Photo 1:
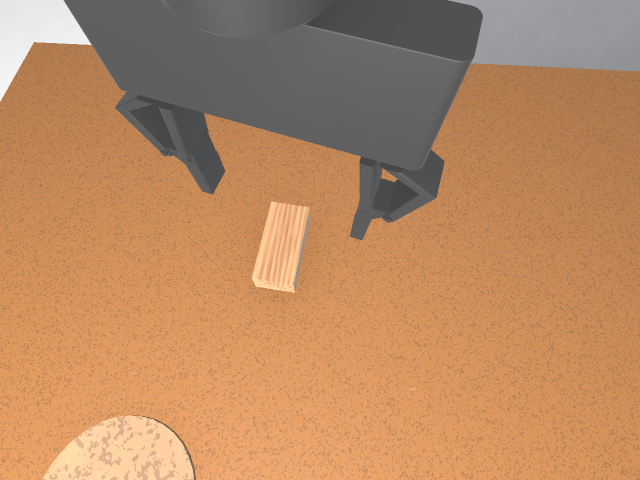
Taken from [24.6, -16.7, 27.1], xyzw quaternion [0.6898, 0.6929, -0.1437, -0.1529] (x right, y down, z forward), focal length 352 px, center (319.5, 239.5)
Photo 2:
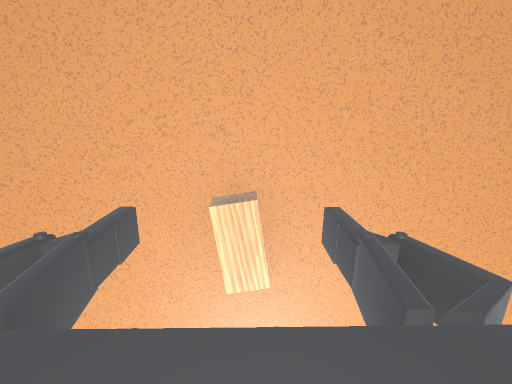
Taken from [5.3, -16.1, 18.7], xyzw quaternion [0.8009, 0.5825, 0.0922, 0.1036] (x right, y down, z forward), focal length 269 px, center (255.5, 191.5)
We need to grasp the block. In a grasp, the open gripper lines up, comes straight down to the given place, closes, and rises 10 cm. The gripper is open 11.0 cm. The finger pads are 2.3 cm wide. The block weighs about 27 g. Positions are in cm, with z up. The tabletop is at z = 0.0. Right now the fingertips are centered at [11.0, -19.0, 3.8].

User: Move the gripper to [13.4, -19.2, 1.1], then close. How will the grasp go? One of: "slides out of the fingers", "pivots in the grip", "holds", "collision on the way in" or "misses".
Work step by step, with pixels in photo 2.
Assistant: Open fingertips: [164, 241] and [318, 240]
Their height above the table: 1.1 cm
Way in: clear.
The fingers overlap it by 1.1 cm from their tips.
Width at the pads: 3.4 cm
Once gripped, the pads press on it head-on.
Weight: about 27 g
Center of mass: [241, 242], 0.1 cm horizontally from the middle of where it's gripped
The pads can hold that.
Answer: holds

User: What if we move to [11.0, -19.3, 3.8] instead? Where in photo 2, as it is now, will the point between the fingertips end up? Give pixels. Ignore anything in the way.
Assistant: [226, 226]

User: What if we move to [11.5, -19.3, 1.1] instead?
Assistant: [232, 218]

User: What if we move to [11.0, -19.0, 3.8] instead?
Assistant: [231, 226]

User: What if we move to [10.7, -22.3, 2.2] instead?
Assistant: [184, 227]
